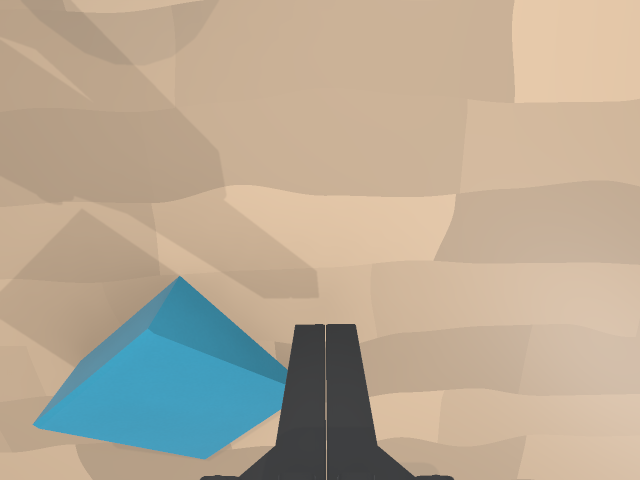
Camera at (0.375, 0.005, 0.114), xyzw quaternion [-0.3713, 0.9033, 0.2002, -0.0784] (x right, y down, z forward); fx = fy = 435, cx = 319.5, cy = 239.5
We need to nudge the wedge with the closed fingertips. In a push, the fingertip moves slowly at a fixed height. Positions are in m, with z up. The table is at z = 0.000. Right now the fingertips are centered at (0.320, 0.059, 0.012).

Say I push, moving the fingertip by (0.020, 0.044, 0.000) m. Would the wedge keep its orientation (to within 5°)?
Yes
